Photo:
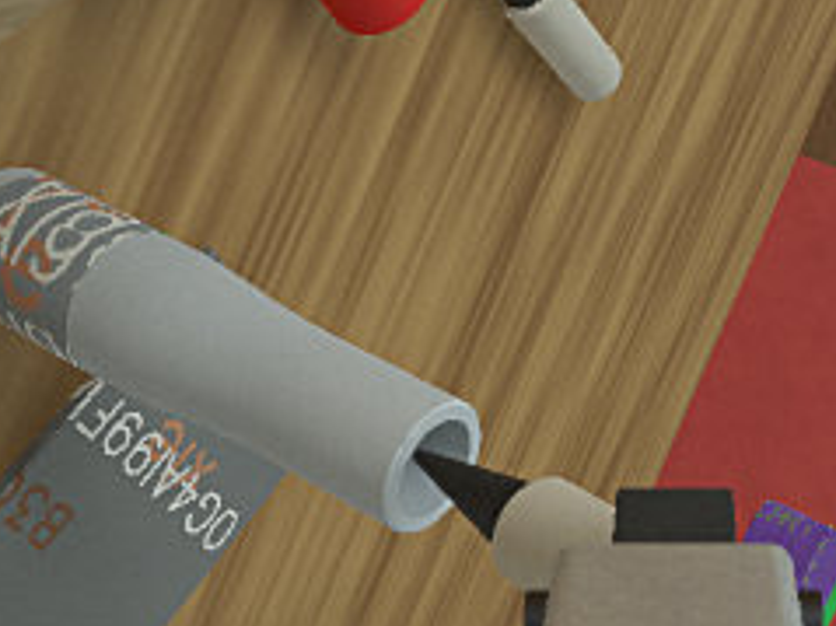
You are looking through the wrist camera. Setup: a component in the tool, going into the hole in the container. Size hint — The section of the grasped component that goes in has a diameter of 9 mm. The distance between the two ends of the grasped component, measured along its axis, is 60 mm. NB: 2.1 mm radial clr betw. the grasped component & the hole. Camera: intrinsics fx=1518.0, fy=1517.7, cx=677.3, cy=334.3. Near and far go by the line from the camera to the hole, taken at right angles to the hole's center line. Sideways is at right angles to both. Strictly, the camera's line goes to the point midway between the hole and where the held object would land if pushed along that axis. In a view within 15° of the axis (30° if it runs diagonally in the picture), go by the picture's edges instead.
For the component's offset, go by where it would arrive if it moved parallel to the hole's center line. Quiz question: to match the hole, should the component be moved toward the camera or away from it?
Away from it
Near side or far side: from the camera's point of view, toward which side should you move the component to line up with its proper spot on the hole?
Far side
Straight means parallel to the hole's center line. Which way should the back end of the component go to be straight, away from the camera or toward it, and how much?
Away from the camera, 20 degrees.
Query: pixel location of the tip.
(419, 455)
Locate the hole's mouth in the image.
(435, 469)
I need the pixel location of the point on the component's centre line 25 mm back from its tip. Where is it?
(548, 536)
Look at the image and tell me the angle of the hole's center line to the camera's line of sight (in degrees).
59 deg
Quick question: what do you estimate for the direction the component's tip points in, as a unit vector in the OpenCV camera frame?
[-0.65, -0.28, 0.71]
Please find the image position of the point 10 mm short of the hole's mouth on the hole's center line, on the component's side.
(499, 503)
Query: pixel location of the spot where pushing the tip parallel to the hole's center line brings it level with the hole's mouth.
(403, 447)
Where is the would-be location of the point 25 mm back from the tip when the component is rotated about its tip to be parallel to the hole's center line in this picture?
(594, 549)
